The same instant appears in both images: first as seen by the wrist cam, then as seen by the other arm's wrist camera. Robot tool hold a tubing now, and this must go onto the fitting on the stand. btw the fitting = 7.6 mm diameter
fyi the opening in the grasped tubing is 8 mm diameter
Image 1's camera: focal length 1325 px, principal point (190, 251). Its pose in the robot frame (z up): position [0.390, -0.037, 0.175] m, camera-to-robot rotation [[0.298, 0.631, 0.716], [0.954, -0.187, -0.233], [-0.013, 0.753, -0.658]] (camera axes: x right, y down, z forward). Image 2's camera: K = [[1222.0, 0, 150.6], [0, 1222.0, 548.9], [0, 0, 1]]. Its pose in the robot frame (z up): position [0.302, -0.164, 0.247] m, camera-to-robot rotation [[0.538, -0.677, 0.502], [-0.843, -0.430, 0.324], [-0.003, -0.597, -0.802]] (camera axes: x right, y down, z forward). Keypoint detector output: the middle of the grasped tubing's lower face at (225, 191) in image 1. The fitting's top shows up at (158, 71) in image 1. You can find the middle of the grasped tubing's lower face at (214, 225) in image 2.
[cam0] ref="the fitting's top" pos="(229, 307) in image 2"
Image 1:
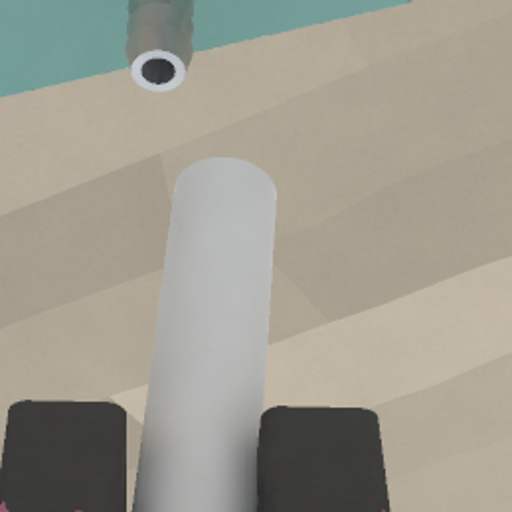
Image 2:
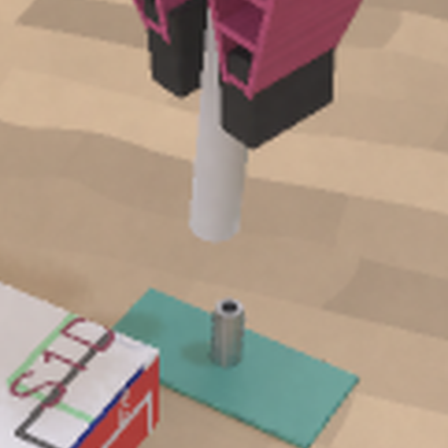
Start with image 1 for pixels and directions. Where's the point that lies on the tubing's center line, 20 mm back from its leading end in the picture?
(210, 349)

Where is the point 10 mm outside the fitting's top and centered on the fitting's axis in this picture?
(155, 135)

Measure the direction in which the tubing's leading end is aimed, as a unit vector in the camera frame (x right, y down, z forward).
[0.09, -0.75, 0.66]

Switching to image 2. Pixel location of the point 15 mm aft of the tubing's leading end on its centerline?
(220, 167)

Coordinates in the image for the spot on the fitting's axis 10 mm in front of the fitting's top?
(231, 271)

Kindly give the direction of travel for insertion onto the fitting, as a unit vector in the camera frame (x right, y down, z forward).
[0.00, 0.60, 0.80]

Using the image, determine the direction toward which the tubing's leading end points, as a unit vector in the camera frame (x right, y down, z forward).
[-0.04, 0.55, 0.83]

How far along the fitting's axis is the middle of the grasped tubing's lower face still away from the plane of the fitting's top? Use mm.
17 mm

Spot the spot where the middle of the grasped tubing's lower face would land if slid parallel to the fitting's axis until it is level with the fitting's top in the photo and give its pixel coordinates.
(211, 287)

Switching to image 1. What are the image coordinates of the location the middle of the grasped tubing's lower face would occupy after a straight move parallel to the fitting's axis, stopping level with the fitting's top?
(224, 80)

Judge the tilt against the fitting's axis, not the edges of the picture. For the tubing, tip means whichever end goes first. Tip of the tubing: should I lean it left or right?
Left.

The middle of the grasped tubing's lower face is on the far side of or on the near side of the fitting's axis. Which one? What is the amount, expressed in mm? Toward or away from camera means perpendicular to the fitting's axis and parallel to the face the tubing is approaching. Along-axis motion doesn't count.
1 mm to the far side

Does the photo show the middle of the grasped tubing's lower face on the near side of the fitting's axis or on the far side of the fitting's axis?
Far side

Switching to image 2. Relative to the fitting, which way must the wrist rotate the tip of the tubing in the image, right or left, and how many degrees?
Right, 2.8 degrees
